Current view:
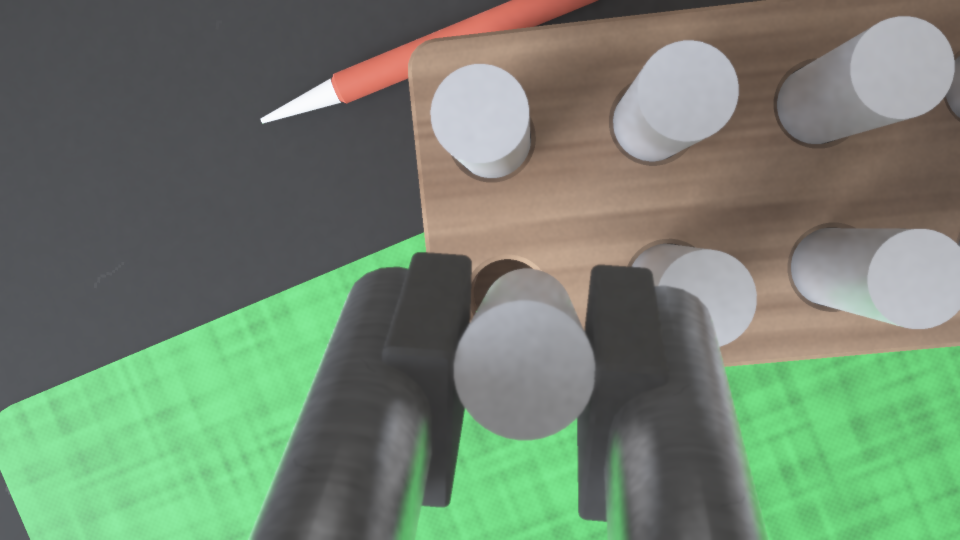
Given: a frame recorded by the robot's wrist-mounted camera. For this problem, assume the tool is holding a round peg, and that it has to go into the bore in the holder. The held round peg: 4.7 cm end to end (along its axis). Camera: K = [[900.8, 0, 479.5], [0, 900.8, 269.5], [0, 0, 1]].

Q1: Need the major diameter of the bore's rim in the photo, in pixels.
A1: 78
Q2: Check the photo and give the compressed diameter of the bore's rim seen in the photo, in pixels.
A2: 77
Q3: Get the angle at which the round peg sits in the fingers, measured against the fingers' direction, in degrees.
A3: 26
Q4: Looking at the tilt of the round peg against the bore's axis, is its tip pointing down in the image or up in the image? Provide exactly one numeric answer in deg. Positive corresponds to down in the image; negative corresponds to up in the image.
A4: -1
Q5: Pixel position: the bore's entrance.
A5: (507, 298)
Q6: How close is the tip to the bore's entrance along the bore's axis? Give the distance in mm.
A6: Can't tell exactly from nearly end-on: probably 11 to 27 mm. A look from the side would help.
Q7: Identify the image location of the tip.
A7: (527, 313)
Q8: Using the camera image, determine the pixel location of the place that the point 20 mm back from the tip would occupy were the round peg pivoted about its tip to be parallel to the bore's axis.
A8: (525, 329)
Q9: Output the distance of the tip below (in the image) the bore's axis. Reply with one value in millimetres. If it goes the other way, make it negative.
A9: 0.3
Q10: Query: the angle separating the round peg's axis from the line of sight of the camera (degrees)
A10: 6
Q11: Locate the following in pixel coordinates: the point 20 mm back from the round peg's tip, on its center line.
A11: (526, 332)
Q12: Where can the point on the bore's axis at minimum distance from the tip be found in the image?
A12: (502, 311)
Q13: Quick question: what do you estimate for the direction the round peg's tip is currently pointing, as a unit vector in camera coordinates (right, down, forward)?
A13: [0.06, -0.06, 1.00]
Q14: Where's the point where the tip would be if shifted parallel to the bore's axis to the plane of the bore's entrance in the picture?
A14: (528, 300)
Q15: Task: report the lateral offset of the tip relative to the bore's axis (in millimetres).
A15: 3.5
